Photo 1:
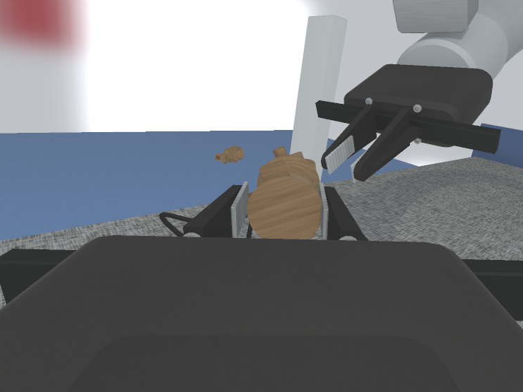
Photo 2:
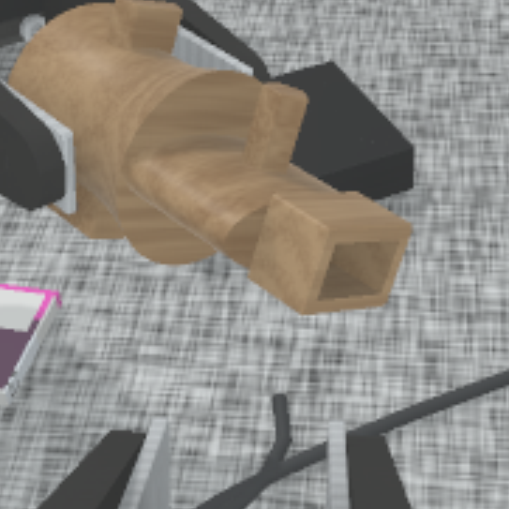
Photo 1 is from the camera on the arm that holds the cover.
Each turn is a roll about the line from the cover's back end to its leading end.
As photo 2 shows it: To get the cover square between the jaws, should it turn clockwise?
no
